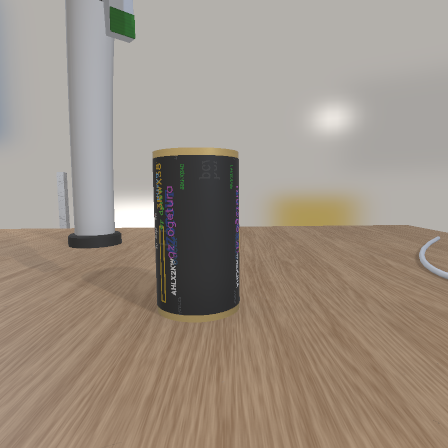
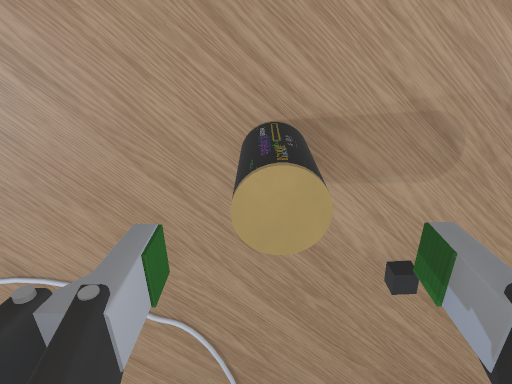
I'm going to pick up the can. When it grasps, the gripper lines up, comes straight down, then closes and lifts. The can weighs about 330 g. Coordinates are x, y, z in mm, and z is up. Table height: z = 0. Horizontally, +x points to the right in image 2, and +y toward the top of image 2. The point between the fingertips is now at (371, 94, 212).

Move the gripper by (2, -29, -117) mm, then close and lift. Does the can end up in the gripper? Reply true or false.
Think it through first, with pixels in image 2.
Open fingertips: (217, 186) and (337, 185)
Their height above the table: 95 mm
Way in: clear.
The fingers overlap it by 27 mm from their tips.
Width at the pads: 65 mm
Once gripped, the pads press on it head-on.
Weight: about 330 g
Center of mass: (276, 177), 7 mm horizontally from the middle of where it's gripped
The pads can hold that.
Answer: true

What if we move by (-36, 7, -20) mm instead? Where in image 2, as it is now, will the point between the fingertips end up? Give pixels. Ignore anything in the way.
(194, 203)

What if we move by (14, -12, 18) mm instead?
(339, 315)

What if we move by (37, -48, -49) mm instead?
(347, 269)

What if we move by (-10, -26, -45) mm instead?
(261, 238)

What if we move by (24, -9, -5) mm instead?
(354, 259)

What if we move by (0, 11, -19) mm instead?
(288, 194)

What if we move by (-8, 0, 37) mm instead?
(271, 338)

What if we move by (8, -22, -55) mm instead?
(295, 221)
